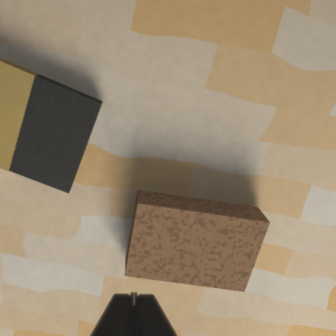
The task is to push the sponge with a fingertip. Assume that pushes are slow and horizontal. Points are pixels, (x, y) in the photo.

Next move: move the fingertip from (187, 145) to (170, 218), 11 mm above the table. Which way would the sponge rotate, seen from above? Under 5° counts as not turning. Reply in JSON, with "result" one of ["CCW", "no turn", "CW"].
{"result": "CCW"}
